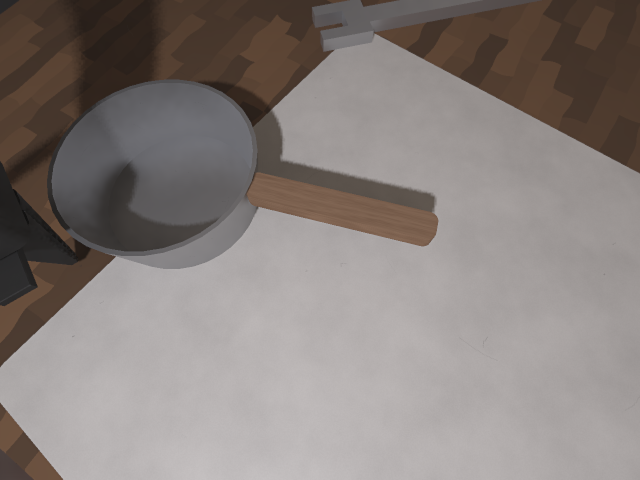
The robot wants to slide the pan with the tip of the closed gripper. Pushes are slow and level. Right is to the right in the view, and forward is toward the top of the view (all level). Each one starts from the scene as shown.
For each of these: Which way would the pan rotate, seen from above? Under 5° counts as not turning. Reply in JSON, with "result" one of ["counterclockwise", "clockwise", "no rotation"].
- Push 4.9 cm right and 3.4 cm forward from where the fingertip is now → {"result": "no rotation"}
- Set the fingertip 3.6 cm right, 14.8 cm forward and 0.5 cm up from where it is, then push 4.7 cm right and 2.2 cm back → {"result": "clockwise"}
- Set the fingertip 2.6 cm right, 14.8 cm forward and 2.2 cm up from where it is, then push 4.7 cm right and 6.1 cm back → {"result": "no rotation"}
